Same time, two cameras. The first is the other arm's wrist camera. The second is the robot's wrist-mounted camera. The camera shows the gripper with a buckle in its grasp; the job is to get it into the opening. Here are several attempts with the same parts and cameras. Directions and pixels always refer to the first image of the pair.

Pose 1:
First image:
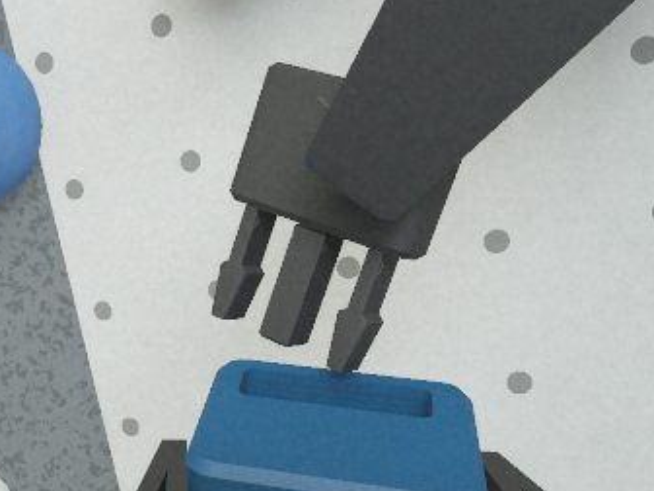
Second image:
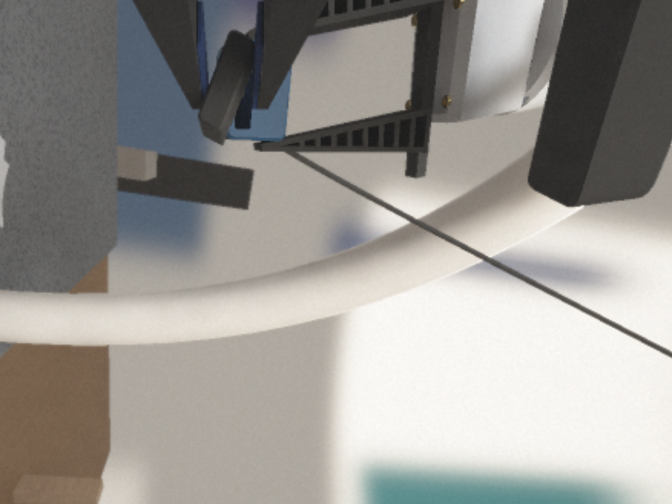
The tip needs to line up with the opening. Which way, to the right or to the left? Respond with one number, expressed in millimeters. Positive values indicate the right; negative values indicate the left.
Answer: +7.7
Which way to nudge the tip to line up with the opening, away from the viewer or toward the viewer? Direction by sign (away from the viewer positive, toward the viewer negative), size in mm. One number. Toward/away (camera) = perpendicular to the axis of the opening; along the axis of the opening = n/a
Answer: -8.3
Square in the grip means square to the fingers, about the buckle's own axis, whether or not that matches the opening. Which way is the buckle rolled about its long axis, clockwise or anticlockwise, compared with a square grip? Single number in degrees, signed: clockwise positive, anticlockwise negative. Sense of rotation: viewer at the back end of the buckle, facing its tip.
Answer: +24.7
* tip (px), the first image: [282, 341]
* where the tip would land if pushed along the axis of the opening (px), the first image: [281, 357]

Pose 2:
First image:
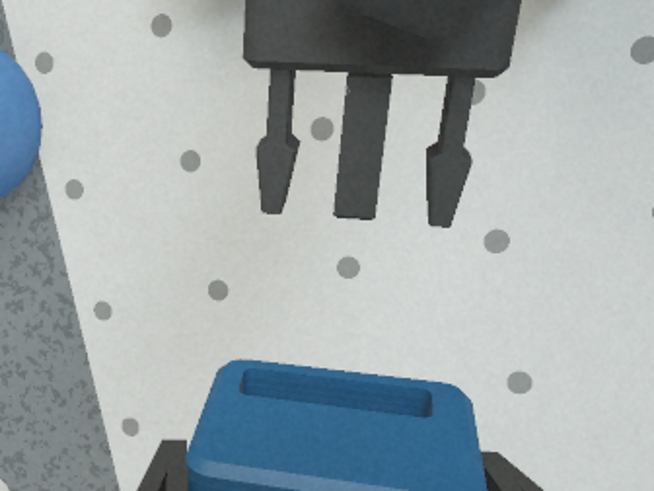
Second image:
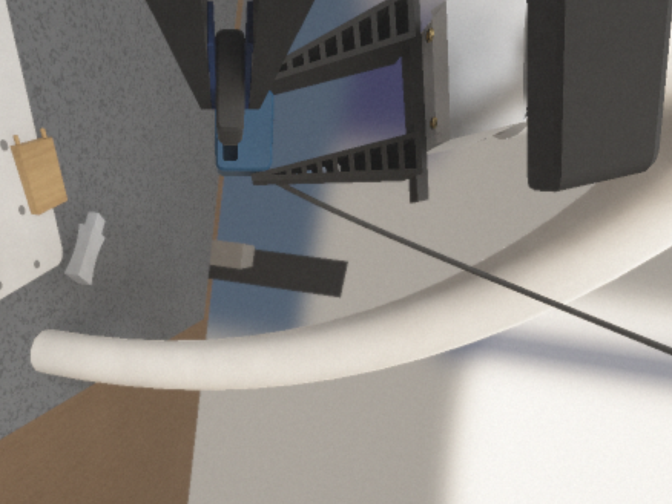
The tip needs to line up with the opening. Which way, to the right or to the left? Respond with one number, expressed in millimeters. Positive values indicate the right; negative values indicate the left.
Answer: 0.0
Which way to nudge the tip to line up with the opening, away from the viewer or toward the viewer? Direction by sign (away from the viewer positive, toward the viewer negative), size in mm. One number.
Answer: 0.0
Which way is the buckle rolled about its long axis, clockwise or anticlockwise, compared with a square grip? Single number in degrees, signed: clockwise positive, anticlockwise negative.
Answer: 0.0
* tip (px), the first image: [354, 211]
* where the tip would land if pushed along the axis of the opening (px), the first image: [334, 391]

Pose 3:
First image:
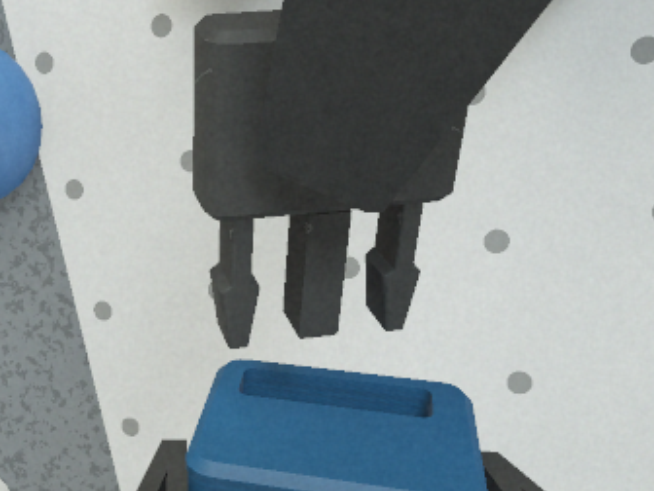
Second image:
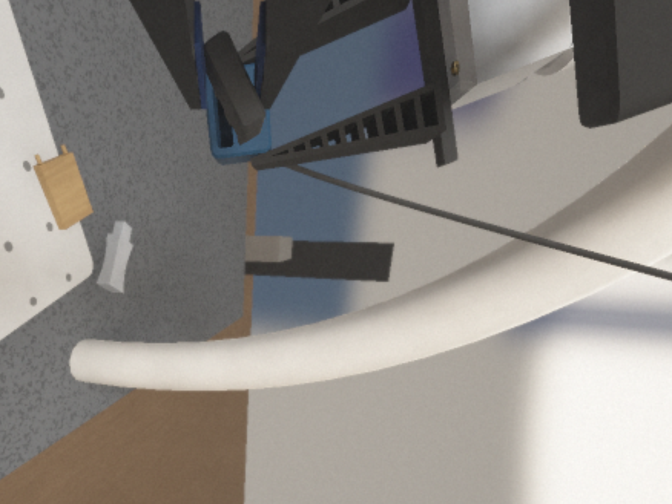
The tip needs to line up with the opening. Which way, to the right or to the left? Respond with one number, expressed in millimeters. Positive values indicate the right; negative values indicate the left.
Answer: +4.0
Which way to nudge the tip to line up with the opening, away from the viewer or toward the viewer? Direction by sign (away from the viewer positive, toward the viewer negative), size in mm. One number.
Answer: +5.8
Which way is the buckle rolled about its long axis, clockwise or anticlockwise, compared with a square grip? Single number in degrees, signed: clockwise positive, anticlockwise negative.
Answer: -29.7
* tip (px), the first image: [309, 325]
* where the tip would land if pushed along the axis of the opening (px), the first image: [301, 410]

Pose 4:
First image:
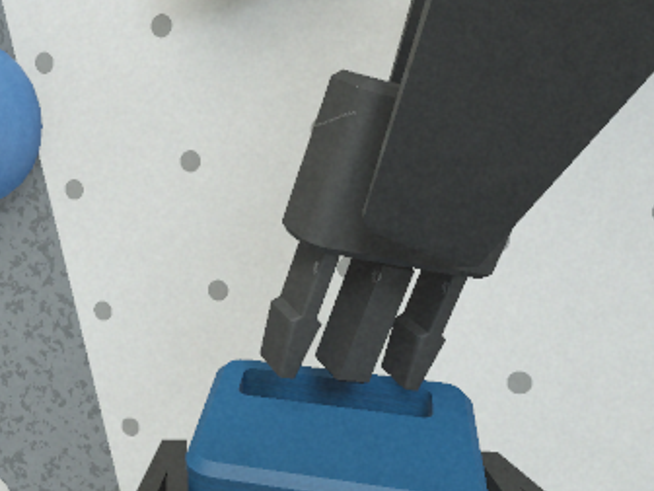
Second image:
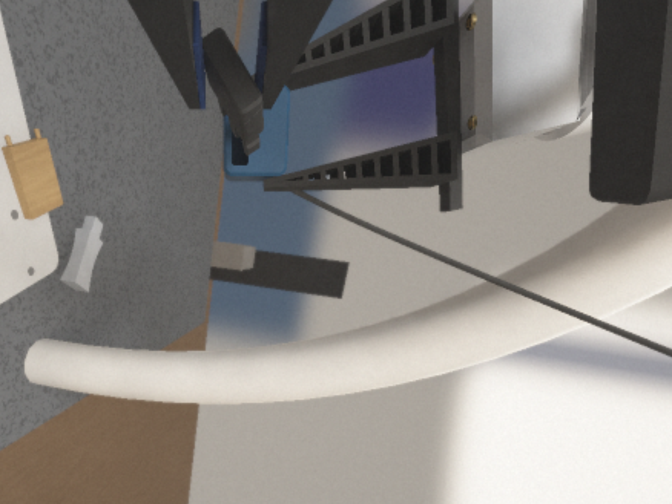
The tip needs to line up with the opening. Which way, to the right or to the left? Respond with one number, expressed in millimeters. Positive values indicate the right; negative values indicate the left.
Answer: -0.4
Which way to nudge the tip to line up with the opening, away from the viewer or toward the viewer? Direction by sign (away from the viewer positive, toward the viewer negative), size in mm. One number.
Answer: 0.0
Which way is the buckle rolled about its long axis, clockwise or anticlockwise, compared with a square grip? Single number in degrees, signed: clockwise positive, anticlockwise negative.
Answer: -30.9
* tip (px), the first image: [339, 372]
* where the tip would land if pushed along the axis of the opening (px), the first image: [337, 392]

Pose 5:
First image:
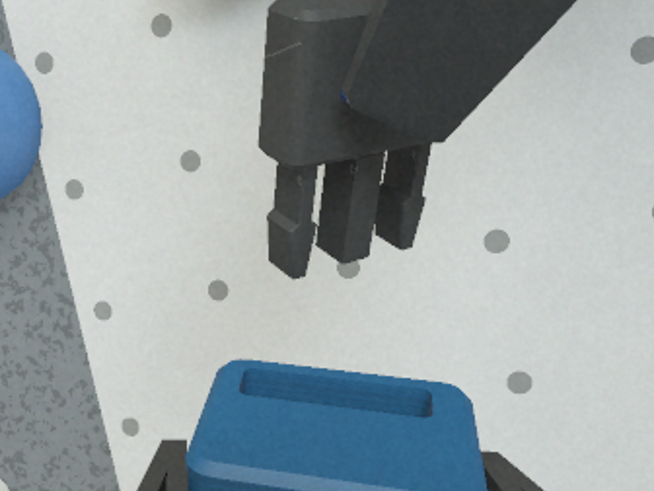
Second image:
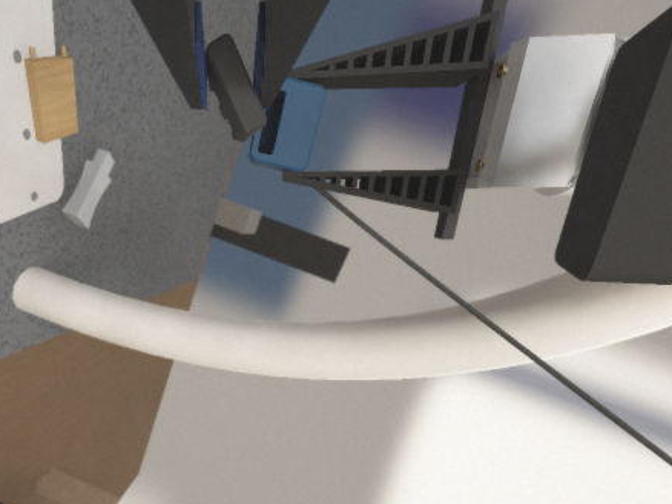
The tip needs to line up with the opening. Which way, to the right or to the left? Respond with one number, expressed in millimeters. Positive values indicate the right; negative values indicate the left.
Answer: +1.1
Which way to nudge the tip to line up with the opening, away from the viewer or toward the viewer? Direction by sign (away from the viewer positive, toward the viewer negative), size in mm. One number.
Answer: -19.6
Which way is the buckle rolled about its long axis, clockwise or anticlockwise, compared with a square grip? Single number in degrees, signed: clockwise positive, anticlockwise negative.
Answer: -29.0
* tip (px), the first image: [341, 253]
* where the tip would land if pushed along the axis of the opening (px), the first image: [333, 327]
